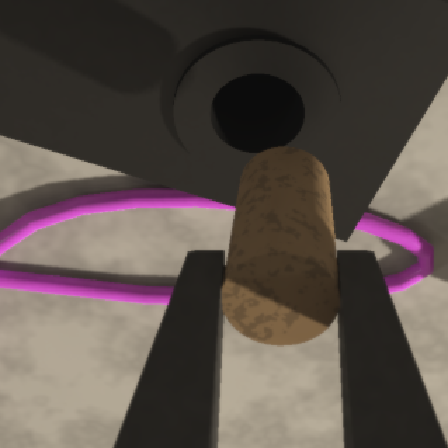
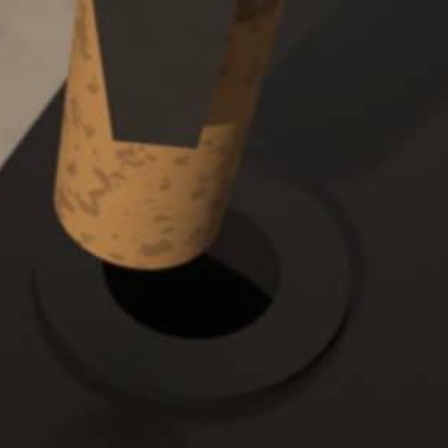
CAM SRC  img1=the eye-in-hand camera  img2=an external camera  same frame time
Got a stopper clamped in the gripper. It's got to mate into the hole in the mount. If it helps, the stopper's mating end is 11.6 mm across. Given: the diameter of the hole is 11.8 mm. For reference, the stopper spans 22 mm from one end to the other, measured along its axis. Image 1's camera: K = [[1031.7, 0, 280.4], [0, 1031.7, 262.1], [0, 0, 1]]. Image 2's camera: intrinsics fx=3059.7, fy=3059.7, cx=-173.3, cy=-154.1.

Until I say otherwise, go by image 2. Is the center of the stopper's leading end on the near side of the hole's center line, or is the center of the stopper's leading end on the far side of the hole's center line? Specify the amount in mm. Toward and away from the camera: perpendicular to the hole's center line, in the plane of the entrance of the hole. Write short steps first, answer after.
Image 2: tip at (138, 203), hole at (191, 267)
Image 1: tip at (284, 185), hole at (257, 114)
Let g be the gap along the axis, d the offset away from image 2's camera, and s the offset to the right in image 2
s ≈ -3.7 mm
In image 2 it looks 3.7 mm out along the axis: 0.62 g + 0.79 d + 0.01 s = 3.7
In image 1 it looks 3.0 mm across the axis (right is positive): -1.0 d - 0.01 s = 3.0
Solving: g = 9.8 mm, d = -3.0 mm
Answer: 3.0 mm to the near side
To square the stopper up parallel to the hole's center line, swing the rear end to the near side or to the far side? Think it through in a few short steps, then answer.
Tip at (138, 203)
10 mm back along its center line: (160, 95)
If it were straight, that would be at (144, 100)
The difference has a component of 6.7 px to the far side
At about 12.3 px/mm, that's 6.7 / 12.3 = 0.5 mm
Its rear end leans asin(0.5 / 10) = 3° that way, so its tip points to the near side
Answer: near side
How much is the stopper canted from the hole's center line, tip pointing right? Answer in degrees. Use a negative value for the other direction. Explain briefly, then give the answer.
Tip at (138, 203)
10 mm back along its center line: (160, 95)
If it were straight, that would be at (144, 100)
The difference has a component of 15.0 px right
At about 16.4 px/mm, that's 15.0 / 16.4 = 0.9 mm
Its rear end leans asin(0.9 / 10) = 5° that way, so its tip points left
Answer: -5
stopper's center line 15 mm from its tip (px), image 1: (281, 260)
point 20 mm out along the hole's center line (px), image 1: (260, 216)
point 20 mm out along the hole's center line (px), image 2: (207, 66)
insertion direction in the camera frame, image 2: [0.03, 0.72, 0.70]
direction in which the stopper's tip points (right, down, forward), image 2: [-0.07, 0.74, 0.67]
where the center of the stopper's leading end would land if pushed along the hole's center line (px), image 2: (132, 298)
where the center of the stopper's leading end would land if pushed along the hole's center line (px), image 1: (281, 138)
